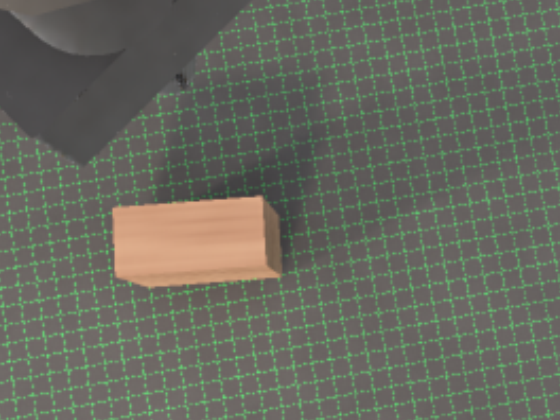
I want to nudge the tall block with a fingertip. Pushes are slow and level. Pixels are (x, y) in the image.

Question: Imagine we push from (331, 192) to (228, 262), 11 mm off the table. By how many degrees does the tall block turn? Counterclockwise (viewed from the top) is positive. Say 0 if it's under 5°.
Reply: -12
